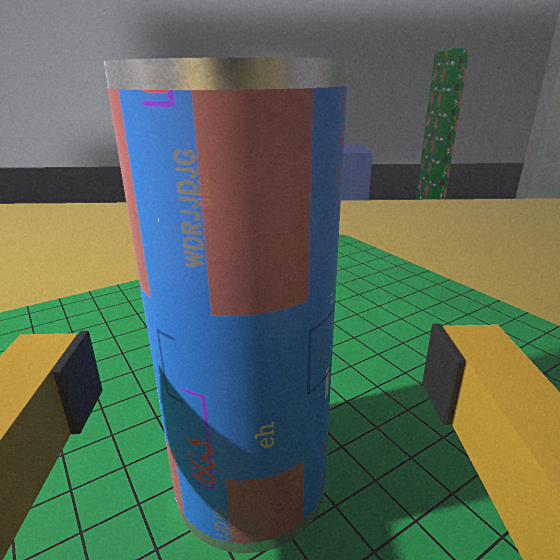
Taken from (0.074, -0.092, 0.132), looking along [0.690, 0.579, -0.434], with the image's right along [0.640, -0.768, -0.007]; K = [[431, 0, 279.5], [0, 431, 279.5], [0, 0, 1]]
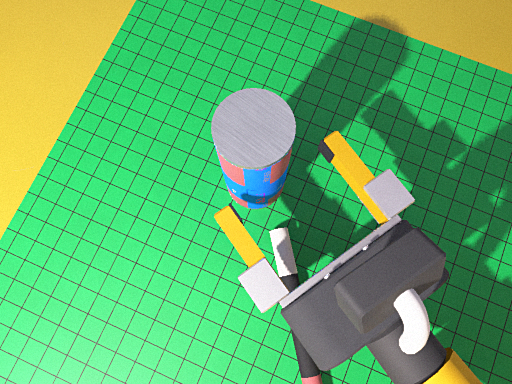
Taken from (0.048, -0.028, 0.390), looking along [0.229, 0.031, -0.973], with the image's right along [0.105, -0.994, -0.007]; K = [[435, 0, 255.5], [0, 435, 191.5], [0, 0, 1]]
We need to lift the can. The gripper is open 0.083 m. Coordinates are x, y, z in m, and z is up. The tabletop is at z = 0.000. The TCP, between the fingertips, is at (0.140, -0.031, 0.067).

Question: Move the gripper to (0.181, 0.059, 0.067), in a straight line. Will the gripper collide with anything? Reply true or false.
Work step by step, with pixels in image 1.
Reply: Path of the gripper's tip: (262, 357) to (172, 236)
Height above the table: 0.067 m to 0.067 m
After 0.058 m, a finger hits the can at (334, 291).
Answer: true
